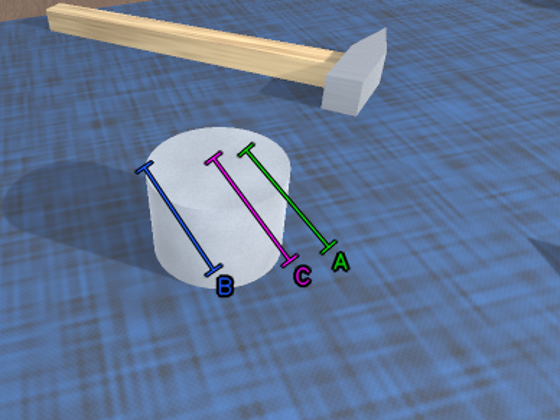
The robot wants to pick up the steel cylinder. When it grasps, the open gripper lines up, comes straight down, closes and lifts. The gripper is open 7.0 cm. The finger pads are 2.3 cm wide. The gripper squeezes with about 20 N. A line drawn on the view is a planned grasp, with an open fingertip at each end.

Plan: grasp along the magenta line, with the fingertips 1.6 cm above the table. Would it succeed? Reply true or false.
true
